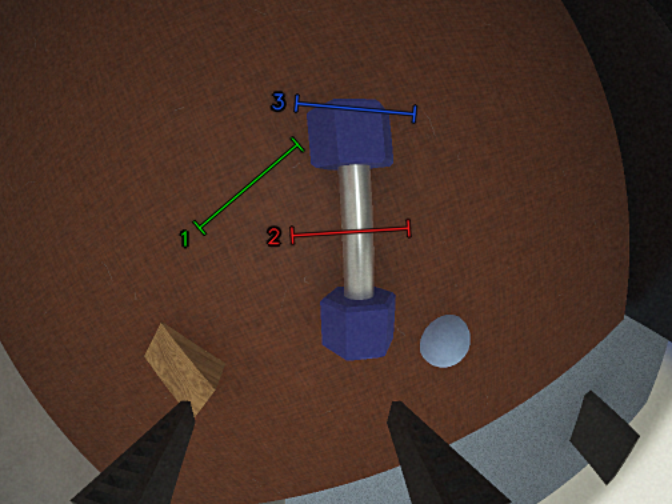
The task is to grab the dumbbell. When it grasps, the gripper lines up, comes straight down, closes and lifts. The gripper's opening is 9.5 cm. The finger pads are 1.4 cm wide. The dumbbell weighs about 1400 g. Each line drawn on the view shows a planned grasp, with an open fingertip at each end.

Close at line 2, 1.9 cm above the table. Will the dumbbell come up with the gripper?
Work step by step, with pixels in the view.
Open fingertips: (292, 235) and (408, 228)
Way in: clear.
The fingers overlap it by 2.0 cm from their tips.
Width at the pads: 2.3 cm
Once gripped, the pads press on it head-on.
Weight: about 1400 g
Center of mass: (357, 232), 0.0 cm horizontally from the middle of where it's gripped
The pads can hold that.
Answer: Yes
